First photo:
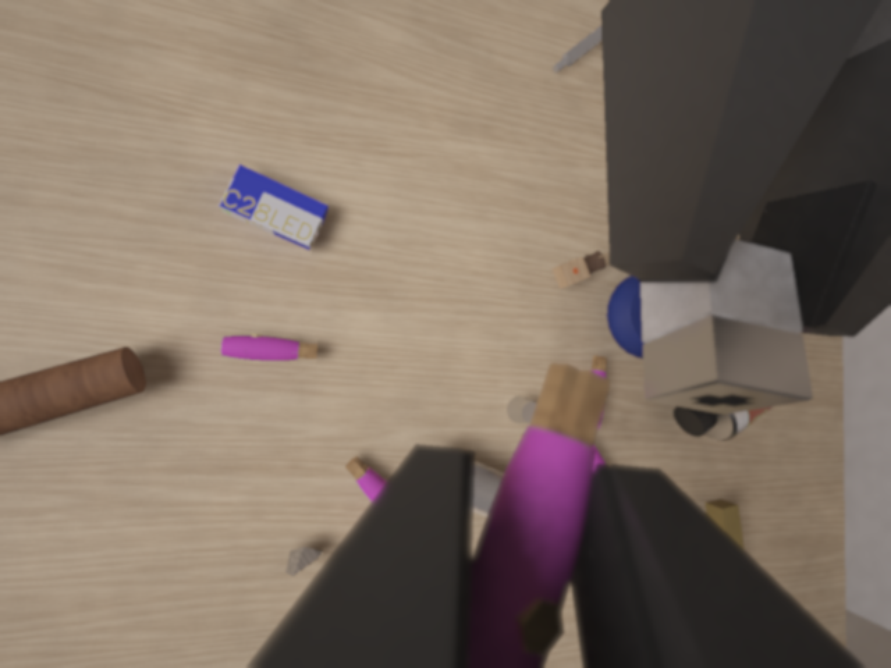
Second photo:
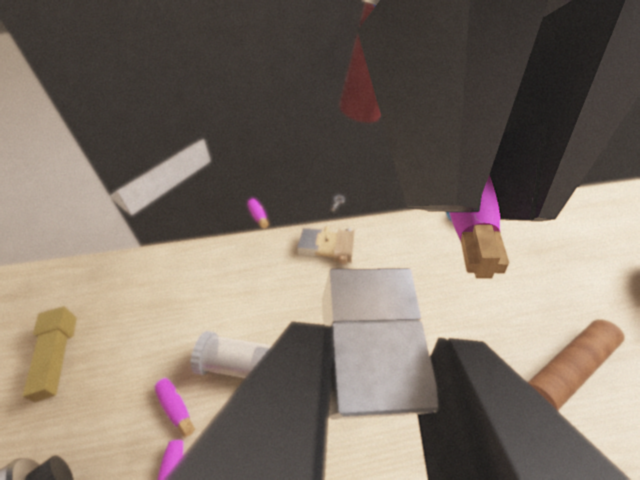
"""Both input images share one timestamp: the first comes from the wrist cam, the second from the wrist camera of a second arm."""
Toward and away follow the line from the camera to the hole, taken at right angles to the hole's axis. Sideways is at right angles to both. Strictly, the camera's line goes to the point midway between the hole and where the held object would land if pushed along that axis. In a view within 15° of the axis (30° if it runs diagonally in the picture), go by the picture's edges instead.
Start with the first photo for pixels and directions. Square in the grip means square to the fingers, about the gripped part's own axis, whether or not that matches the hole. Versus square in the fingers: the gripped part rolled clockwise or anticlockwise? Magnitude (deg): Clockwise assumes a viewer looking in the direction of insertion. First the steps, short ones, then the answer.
Across its leading end, its midline runs from [558, 363] to [600, 384]
Square in the fingers, that would run from [552, 364] to [608, 384]
So it's rolled about 27° clockwise
Answer: 27 degrees clockwise
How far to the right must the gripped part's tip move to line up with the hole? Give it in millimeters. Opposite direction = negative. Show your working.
Leading end at [580, 374], hole at [721, 400]
Gap along the axis ≈ 1.2 mm
Pushed straight in, it lands at [580, 365]
Its miss has a component of 139.6 px to the left
Scale that way ≈ 7.66 px/mm
Offset = 139.6 / 7.66 = 18.2 mm
Answer: +18.2
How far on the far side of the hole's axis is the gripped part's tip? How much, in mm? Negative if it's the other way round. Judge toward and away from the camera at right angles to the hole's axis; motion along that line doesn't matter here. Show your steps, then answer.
The first photo: leading end at [580, 374], hole at [721, 400]
The second photo: leading end at [487, 268], hole at [362, 283]
Let g be the gap along the axis, d the offset away from the first photo's camera, and s the offset to the right in the first photo
s ≈ -18.2 mm
In the first photo it looks -3.4 mm out along the axis: 0.98 g + 0.22 d + 0.03 s = -3.4
In the second photo it looks 26.1 mm across the axis (right is positive): -0.78 d - 0.63 s = 26.1
Solving: g = 1.3 mm, d = -18.8 mm
Answer: -18.8
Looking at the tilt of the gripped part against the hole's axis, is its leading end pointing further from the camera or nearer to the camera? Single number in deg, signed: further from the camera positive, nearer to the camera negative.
0
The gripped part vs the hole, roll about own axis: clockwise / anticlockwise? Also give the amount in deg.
15 degrees clockwise
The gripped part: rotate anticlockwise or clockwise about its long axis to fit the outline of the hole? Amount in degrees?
15 degrees anticlockwise
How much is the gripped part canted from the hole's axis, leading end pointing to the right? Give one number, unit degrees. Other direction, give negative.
+15
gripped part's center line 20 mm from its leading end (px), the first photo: [533, 524]
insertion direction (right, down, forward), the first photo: [0.12, -0.93, 0.34]
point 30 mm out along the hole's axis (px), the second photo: [348, 174]
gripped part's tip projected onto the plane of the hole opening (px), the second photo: [489, 274]
